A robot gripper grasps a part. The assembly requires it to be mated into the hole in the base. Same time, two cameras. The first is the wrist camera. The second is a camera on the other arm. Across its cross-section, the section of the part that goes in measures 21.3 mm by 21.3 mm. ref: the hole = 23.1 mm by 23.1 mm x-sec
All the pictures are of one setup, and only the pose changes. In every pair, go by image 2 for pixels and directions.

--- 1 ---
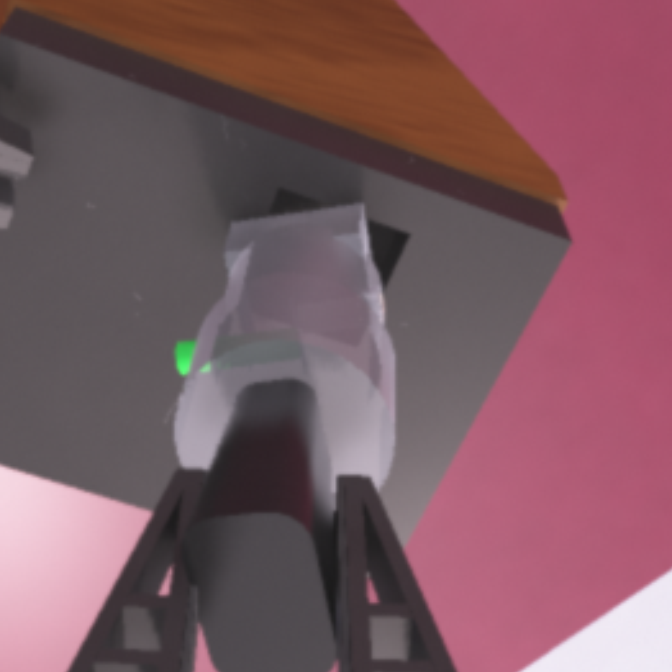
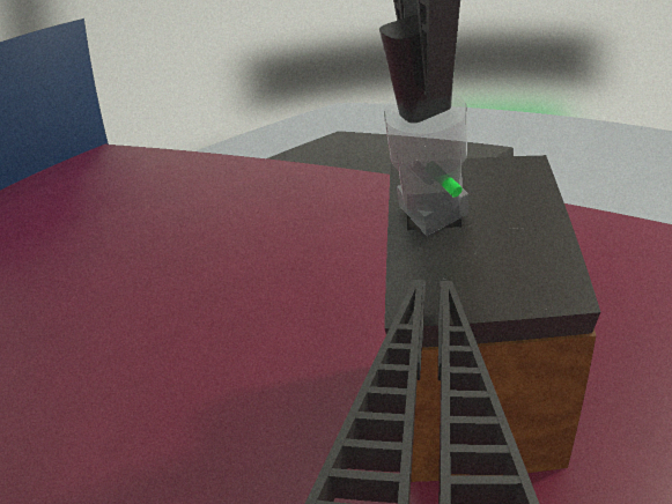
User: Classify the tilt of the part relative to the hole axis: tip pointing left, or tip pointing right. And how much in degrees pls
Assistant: 0°
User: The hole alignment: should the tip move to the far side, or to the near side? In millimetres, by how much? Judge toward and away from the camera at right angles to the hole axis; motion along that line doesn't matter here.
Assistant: Far side, 2.0 mm
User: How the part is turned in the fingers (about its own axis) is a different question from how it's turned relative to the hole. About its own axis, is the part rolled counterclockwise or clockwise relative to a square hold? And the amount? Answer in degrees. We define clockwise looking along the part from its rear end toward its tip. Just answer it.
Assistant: Counterclockwise, 13°

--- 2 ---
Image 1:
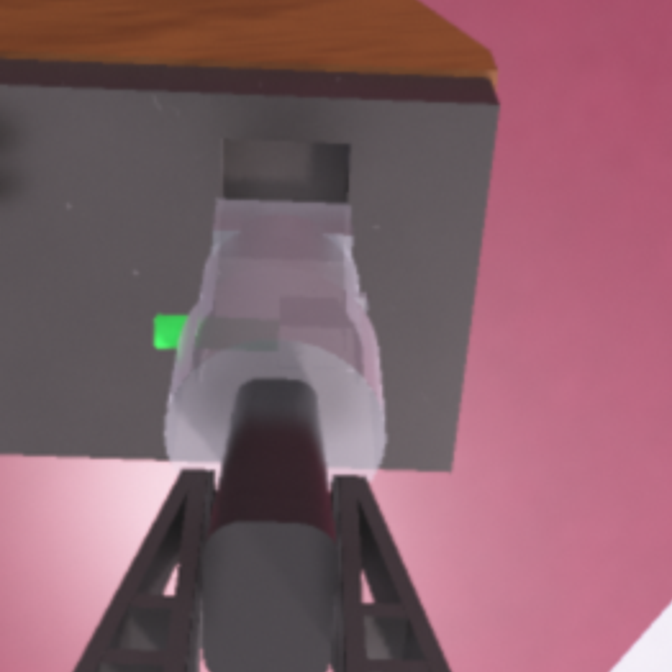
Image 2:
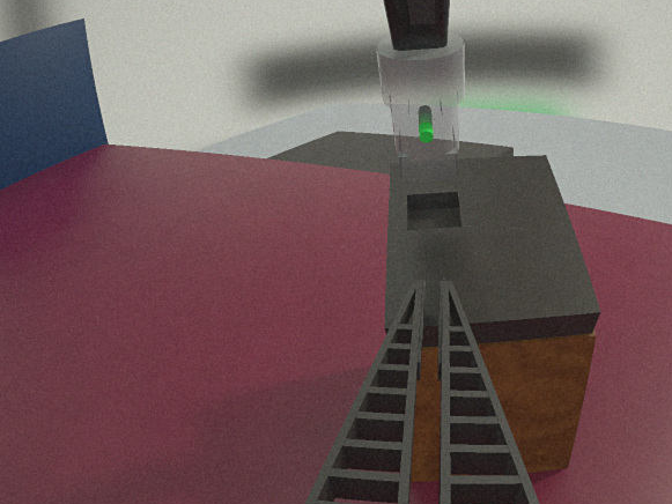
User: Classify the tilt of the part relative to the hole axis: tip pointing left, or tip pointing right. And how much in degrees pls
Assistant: 0°
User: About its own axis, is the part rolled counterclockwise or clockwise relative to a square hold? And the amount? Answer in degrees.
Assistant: 0°

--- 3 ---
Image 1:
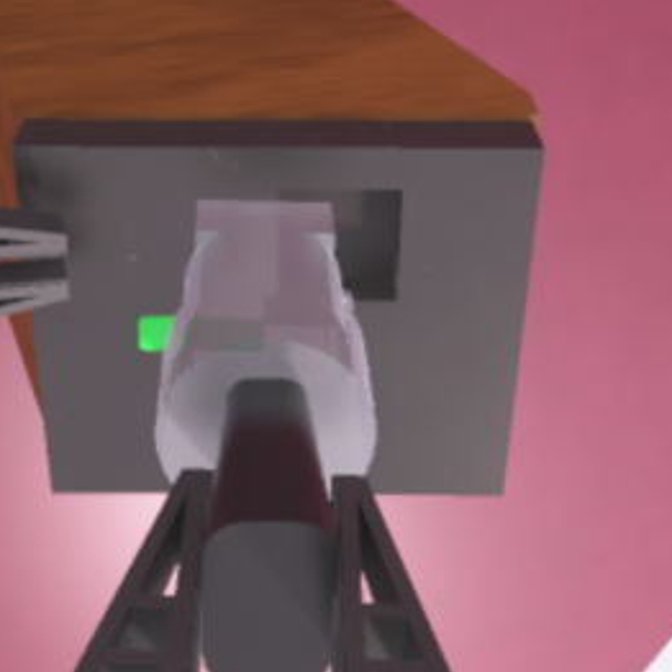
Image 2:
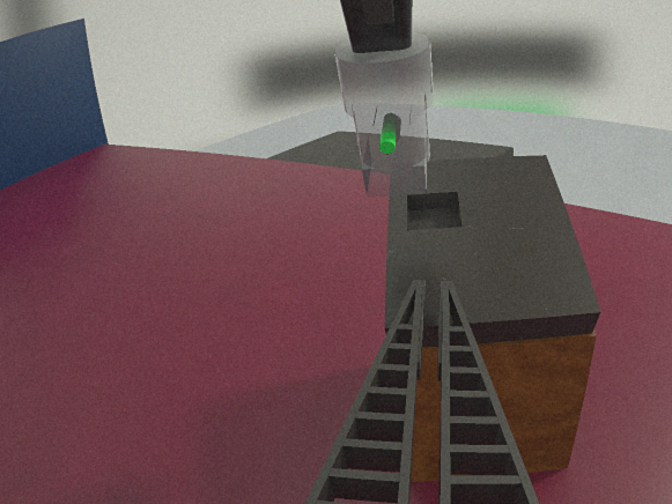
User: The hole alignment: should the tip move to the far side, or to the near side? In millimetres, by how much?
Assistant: Far side, 13.4 mm
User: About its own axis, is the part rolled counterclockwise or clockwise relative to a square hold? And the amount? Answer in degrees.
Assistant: 0°

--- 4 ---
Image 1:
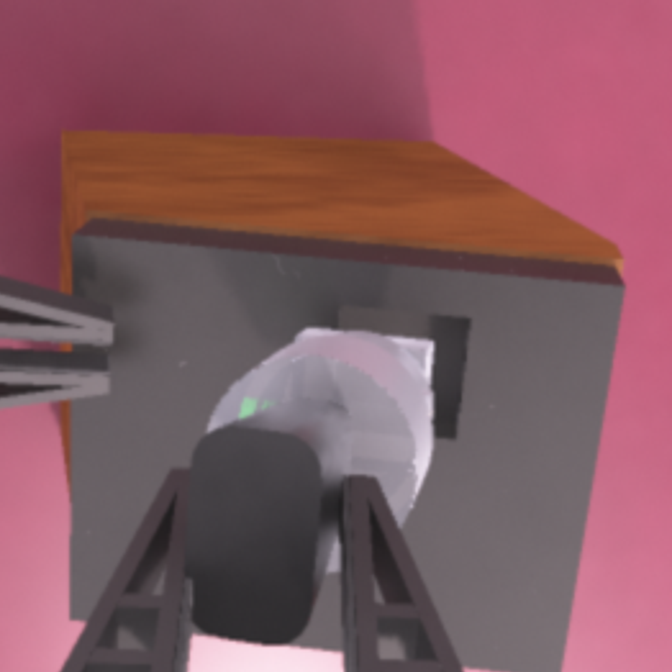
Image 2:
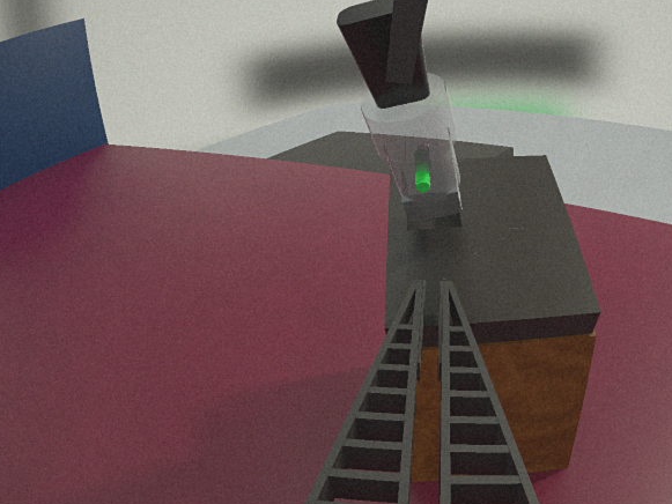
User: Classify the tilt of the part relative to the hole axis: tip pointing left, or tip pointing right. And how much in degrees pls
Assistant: Right, 9°
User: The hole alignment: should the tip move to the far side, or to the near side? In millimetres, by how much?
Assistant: Far side, 5.2 mm
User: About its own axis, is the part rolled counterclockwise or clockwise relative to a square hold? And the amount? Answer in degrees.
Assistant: Clockwise, 2°

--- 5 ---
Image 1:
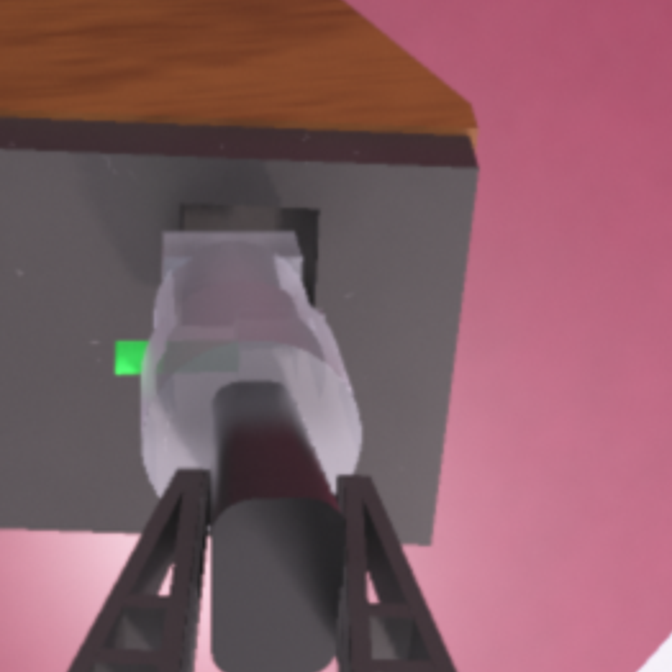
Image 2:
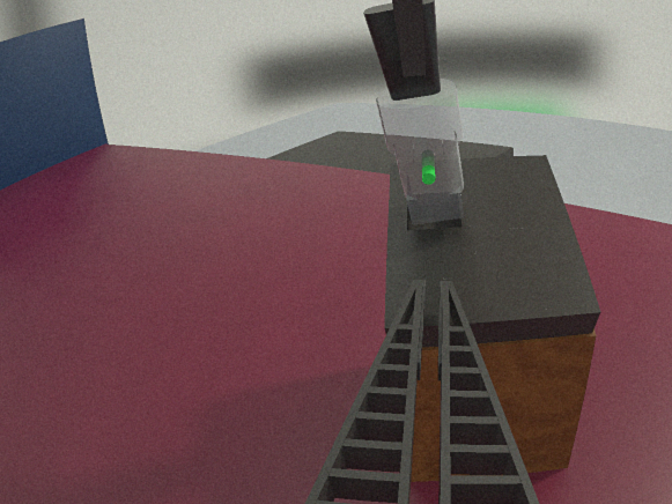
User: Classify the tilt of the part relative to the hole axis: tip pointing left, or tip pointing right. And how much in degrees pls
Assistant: Right, 6°
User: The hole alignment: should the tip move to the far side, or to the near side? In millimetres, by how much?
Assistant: Far side, 3.3 mm
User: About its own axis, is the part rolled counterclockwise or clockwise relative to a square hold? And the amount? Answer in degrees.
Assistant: 0°
